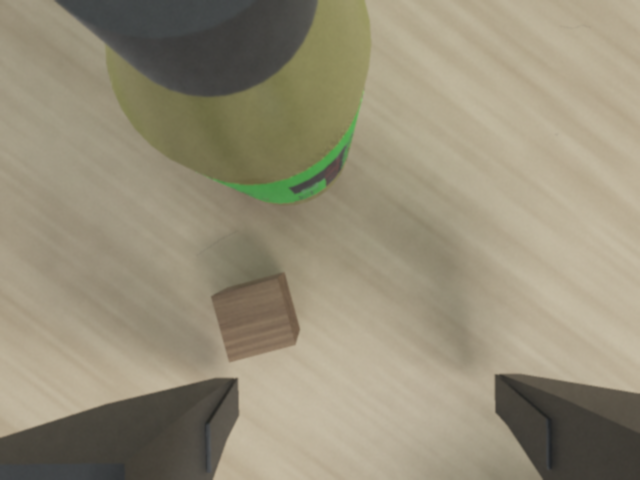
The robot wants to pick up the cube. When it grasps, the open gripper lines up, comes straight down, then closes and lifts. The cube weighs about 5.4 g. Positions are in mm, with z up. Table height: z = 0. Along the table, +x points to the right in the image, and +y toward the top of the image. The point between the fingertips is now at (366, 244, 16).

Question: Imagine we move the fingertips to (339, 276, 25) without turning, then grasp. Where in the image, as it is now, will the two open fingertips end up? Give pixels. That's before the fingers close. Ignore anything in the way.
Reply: (141, 297) and (412, 291)

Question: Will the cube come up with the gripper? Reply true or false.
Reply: false
